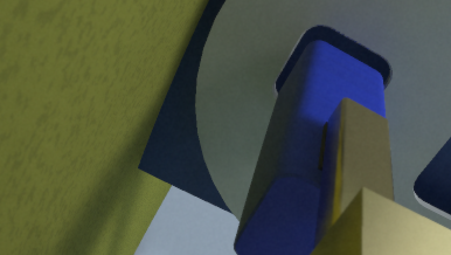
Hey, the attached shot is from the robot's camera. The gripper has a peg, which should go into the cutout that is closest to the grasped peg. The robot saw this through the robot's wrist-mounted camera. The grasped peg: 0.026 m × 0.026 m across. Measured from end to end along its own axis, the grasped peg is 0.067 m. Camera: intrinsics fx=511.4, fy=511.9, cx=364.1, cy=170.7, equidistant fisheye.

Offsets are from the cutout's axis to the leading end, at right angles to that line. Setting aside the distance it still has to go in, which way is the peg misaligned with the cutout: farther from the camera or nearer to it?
Farther
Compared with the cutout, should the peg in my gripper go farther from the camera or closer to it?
It should go closer to the camera.
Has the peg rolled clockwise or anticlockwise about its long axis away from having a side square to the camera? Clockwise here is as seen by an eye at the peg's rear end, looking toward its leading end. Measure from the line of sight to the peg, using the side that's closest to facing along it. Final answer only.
clockwise
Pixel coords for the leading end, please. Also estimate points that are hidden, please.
x=329, y=89
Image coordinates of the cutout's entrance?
x=331, y=81
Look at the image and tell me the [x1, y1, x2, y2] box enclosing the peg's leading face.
[275, 36, 386, 136]
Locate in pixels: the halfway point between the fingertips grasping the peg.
x=316, y=178
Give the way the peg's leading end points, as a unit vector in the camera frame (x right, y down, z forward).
[0.00, -0.58, 0.81]
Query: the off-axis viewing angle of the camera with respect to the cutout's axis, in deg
26°
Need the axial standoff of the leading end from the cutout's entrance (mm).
2 mm
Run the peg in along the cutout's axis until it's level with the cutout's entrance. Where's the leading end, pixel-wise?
x=330, y=86
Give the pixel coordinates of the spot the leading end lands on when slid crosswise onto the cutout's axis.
x=331, y=84
